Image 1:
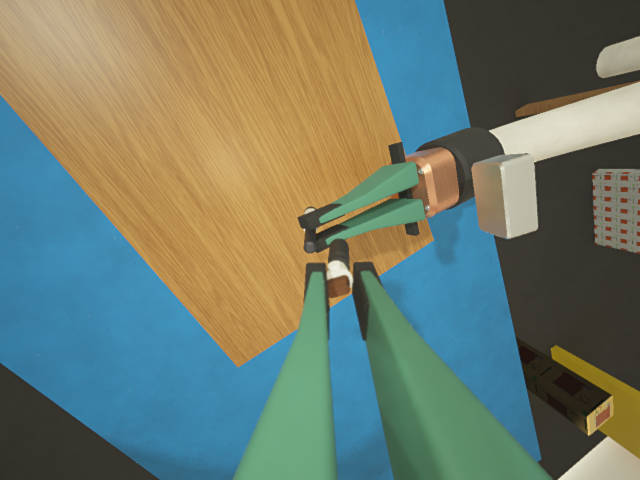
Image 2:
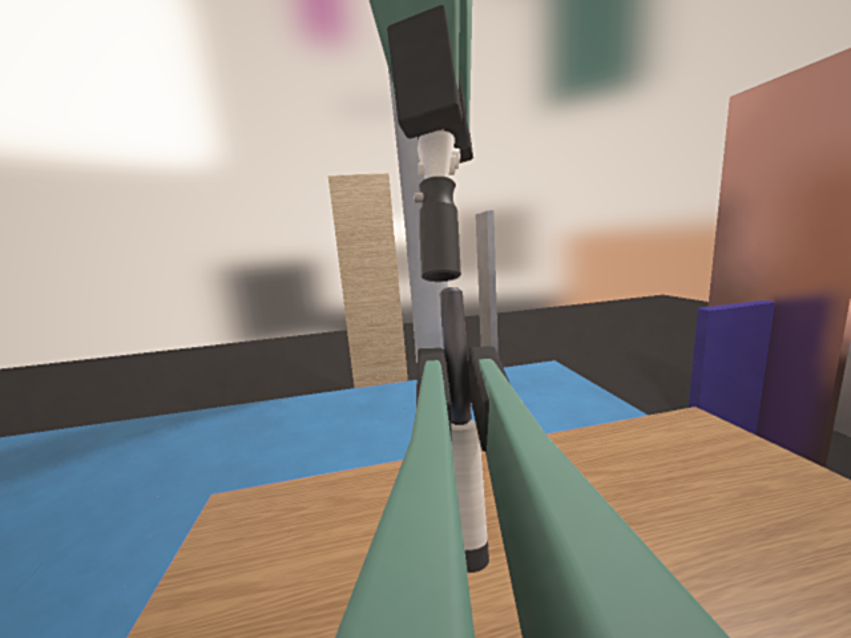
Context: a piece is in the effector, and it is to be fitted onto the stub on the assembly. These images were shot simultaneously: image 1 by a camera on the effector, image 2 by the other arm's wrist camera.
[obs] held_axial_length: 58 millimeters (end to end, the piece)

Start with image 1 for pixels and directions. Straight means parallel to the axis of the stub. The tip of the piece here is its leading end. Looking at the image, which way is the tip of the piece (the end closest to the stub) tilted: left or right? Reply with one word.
right
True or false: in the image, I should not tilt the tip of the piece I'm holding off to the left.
False
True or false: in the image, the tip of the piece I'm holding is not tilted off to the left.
True
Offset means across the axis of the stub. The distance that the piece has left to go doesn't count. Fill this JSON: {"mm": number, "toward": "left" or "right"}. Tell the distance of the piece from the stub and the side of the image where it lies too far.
{"mm": 20.2, "toward": "right"}
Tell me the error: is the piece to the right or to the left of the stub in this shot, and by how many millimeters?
To the right, 20.2 millimeters
